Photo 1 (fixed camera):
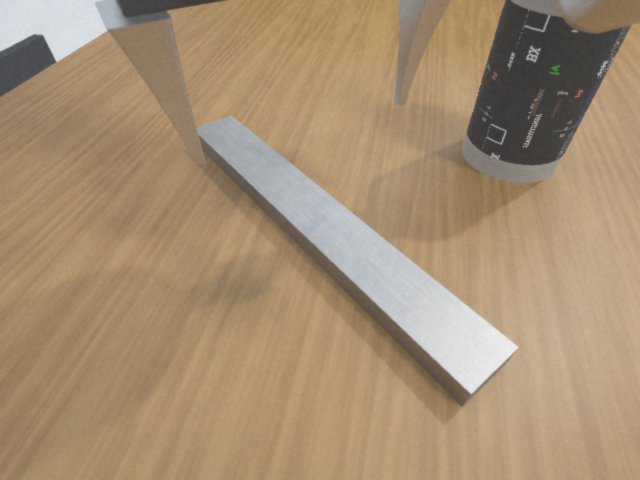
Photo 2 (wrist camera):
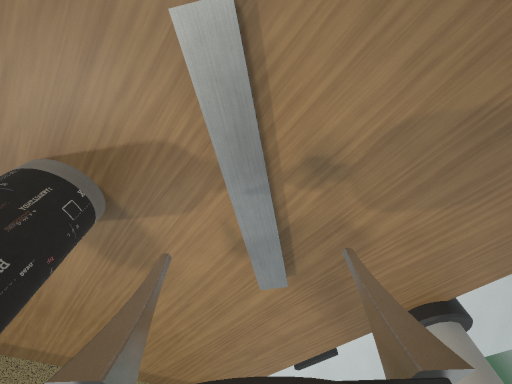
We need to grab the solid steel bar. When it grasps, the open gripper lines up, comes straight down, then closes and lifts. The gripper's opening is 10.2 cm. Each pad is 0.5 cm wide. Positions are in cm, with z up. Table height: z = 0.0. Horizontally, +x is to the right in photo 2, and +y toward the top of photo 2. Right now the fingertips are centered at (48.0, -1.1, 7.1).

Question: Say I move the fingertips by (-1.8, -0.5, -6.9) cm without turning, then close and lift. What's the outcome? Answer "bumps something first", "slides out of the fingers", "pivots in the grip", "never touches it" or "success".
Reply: success

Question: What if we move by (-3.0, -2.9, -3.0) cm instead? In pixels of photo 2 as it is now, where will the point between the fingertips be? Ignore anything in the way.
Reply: (217, 247)

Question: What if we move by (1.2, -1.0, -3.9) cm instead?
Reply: (271, 220)

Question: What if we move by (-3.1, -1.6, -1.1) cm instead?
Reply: (210, 256)

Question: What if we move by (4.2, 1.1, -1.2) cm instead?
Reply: (326, 223)
